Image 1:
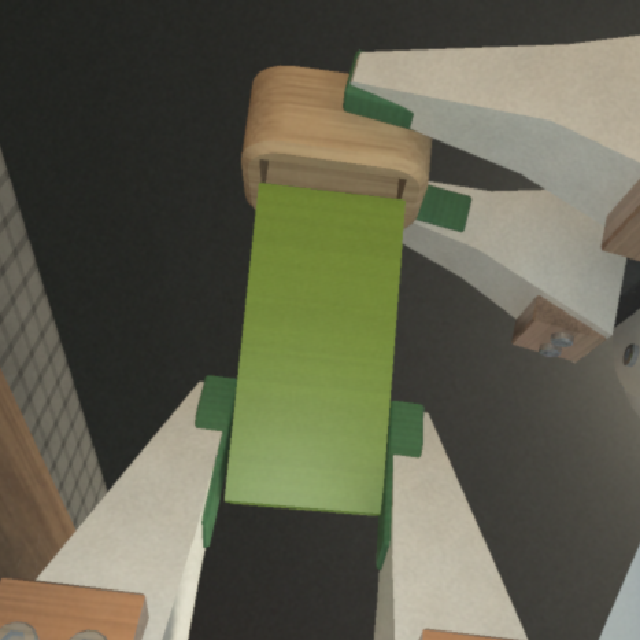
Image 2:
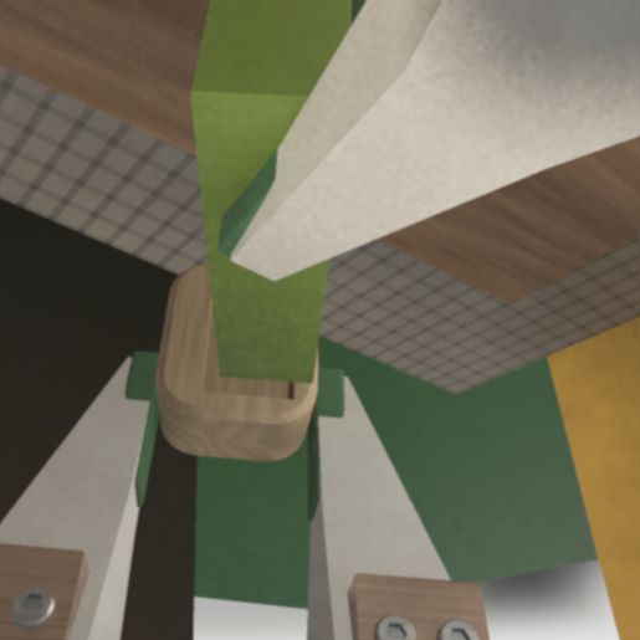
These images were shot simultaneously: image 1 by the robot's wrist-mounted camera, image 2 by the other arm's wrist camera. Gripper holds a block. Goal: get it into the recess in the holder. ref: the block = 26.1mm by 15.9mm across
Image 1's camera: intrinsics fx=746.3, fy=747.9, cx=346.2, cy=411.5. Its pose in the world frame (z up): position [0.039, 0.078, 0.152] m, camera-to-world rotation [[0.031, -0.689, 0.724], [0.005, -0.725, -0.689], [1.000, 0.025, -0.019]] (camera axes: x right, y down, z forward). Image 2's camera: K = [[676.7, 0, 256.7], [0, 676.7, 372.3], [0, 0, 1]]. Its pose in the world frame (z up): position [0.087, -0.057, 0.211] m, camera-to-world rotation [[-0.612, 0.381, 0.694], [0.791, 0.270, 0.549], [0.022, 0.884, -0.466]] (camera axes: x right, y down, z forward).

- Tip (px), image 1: [329, 208]
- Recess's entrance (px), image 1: [331, 192]
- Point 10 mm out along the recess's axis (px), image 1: [325, 239]
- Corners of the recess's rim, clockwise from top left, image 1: [259, 159], [407, 179], [394, 221], [262, 204]
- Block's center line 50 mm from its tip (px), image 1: [305, 475]
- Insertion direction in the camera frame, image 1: [0.11, -0.97, 0.22]
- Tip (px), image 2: [272, 318]
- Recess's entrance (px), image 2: [251, 332]
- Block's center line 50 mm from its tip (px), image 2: [277, 68]
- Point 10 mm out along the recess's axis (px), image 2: [255, 299]
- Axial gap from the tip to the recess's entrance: 5.2 mm
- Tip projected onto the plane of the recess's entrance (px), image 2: [269, 335]
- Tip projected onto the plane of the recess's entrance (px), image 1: [333, 183]
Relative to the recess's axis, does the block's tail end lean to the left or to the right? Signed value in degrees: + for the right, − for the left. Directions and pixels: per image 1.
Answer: 1.5
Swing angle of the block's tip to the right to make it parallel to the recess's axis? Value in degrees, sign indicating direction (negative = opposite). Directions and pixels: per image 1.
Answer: 1.5
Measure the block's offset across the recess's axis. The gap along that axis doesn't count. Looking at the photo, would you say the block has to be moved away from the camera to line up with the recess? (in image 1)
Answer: Yes
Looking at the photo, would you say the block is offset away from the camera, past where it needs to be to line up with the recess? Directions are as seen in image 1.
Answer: No
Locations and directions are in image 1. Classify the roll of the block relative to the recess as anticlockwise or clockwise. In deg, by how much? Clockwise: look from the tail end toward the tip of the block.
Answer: Clockwise, 1.3 deg
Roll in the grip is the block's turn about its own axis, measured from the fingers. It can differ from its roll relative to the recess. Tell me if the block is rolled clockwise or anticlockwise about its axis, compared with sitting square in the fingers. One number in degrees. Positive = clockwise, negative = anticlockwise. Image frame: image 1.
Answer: 1.4
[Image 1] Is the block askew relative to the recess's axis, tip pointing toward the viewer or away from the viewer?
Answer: Toward
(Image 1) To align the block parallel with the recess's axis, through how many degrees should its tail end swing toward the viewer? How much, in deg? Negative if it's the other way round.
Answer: 4.4
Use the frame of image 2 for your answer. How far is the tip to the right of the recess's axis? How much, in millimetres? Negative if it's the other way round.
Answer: 3.4
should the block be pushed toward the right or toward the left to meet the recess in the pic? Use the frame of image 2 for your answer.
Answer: toward the left
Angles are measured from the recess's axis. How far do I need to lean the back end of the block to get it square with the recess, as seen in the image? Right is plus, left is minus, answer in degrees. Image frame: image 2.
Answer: 4.3°
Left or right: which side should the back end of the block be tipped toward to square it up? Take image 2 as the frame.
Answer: Right
